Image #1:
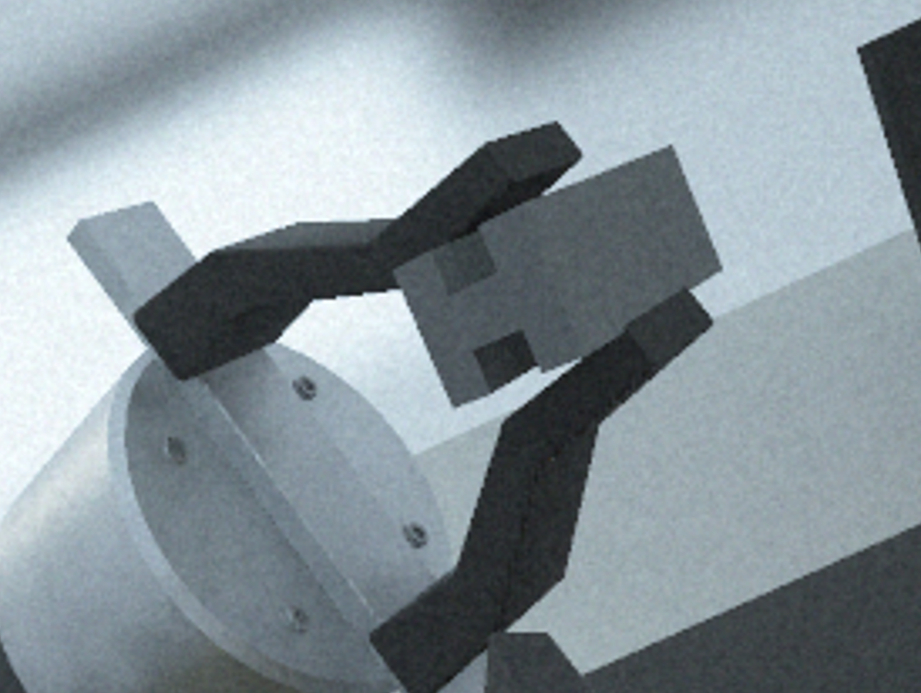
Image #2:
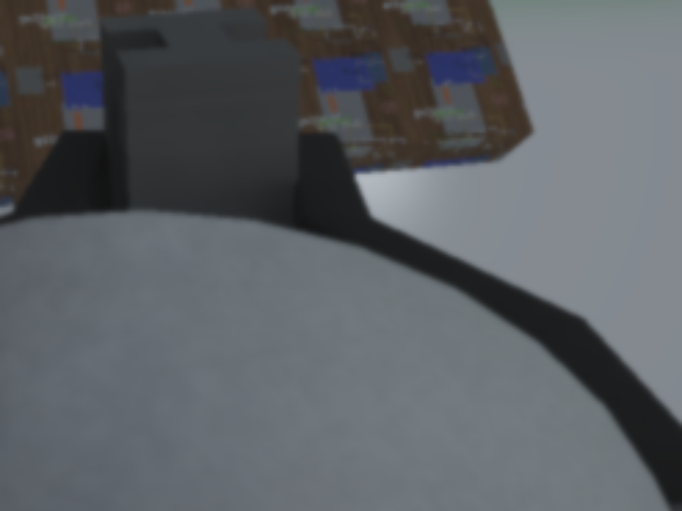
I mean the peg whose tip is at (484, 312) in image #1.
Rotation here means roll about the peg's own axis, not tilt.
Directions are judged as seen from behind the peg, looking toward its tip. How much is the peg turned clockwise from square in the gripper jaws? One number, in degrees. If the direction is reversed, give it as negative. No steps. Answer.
-15
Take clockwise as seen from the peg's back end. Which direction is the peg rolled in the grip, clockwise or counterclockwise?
Counterclockwise
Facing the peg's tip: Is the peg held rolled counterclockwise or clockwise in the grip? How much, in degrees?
15 degrees clockwise
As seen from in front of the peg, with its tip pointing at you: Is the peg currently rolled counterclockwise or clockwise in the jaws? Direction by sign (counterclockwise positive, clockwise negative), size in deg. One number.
-15
